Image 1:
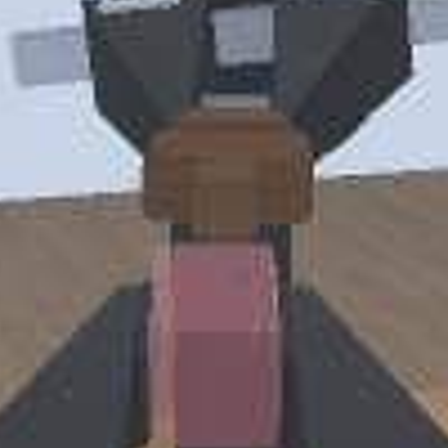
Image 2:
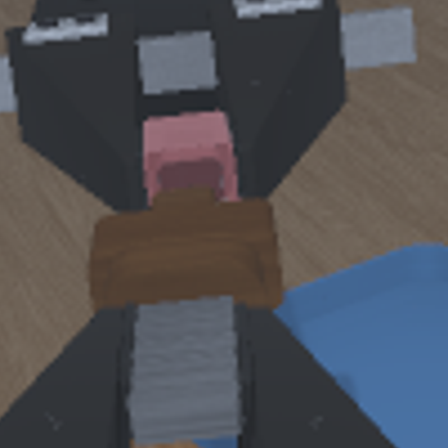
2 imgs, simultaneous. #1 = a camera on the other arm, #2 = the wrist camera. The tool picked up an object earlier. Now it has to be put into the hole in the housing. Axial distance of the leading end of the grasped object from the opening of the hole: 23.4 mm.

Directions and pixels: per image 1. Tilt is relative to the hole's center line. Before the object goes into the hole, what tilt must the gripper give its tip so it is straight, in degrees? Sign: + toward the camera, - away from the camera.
-4°

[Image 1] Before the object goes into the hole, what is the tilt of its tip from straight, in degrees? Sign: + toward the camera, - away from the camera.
+4°

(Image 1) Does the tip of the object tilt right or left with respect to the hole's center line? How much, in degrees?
left, 2°

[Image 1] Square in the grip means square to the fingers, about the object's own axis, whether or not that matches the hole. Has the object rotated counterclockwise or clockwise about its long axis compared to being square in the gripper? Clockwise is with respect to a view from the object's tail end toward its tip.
counterclockwise

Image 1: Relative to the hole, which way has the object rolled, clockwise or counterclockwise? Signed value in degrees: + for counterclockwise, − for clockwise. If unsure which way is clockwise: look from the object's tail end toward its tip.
0

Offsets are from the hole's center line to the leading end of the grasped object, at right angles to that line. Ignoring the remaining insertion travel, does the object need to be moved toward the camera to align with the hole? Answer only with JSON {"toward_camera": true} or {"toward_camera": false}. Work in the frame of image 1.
{"toward_camera": false}

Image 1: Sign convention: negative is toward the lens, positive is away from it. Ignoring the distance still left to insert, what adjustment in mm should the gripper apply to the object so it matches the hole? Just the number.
3
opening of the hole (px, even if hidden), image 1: (214, 297)
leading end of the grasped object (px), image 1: (225, 208)
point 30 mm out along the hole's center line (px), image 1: (215, 209)
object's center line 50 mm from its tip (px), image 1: (235, 122)
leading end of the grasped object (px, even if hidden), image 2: (186, 217)
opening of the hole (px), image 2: (192, 191)
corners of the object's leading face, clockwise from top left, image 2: (151, 192), (213, 184), (220, 242), (159, 249)
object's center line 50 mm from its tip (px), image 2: (185, 376)
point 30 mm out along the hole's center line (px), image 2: (199, 248)
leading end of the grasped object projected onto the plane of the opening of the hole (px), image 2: (182, 175)
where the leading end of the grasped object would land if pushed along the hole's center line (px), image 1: (225, 277)

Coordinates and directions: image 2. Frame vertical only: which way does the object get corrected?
Toward the bottom

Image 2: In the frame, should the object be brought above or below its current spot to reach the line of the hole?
Below

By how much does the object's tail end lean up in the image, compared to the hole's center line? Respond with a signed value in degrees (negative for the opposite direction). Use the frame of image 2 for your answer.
-4

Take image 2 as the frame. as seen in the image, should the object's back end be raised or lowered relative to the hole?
it should be raised.
